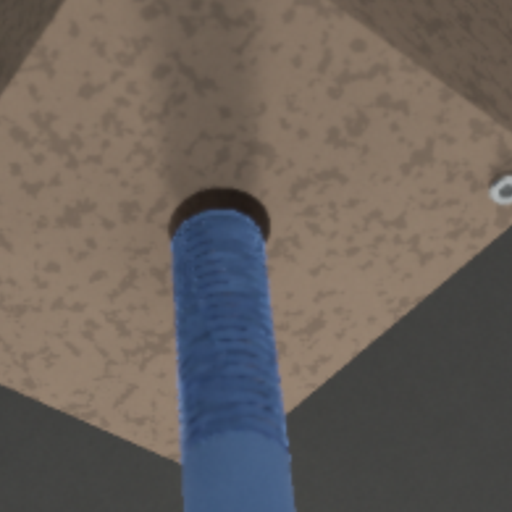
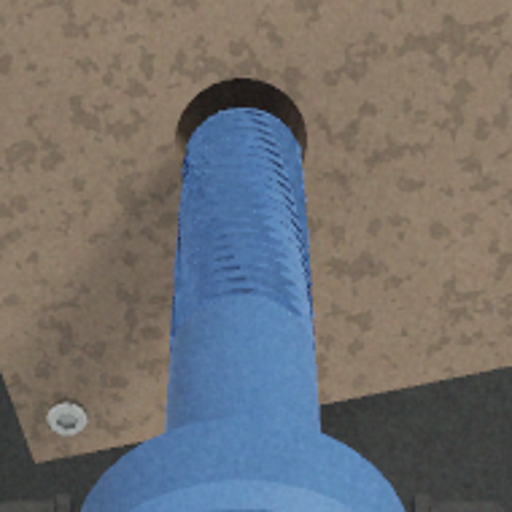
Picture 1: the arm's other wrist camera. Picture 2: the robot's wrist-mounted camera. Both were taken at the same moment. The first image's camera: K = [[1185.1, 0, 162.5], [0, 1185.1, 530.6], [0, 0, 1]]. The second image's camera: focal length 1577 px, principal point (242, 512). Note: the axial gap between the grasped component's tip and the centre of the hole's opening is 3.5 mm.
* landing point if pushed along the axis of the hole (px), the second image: (241, 147)
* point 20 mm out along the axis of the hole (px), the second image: (247, 233)
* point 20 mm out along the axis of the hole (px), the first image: (225, 340)
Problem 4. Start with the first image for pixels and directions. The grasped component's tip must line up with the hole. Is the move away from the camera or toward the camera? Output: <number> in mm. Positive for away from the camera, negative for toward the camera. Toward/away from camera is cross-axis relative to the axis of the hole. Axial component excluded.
0.5
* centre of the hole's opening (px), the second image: (241, 142)
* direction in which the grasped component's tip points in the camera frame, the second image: [0.00, -0.60, 0.80]
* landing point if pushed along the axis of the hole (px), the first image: (216, 226)
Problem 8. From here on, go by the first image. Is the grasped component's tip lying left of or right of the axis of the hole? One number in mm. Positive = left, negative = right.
0.4
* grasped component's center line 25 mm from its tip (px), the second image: (242, 286)
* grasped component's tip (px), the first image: (217, 244)
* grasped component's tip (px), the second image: (242, 162)
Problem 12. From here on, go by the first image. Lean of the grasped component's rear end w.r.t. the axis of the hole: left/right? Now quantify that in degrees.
1° right
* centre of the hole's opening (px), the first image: (219, 229)
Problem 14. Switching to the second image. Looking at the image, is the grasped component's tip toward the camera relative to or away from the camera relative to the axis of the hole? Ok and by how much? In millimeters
0.6 mm away
